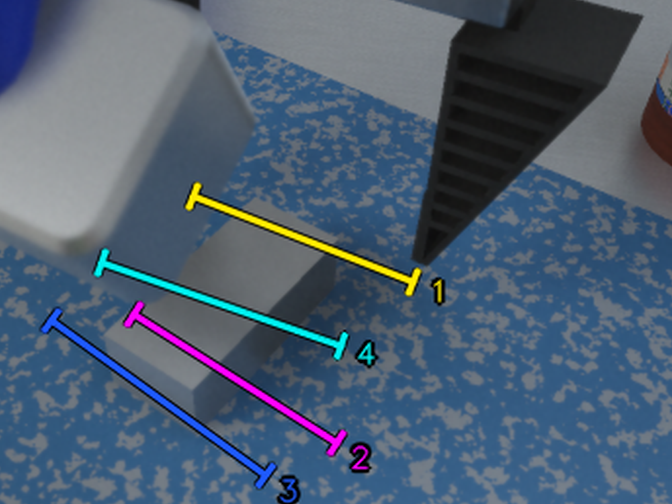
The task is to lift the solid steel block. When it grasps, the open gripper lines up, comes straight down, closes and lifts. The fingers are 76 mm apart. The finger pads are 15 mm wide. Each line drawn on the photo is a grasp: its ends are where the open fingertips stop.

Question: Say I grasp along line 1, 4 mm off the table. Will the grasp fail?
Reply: Yes.
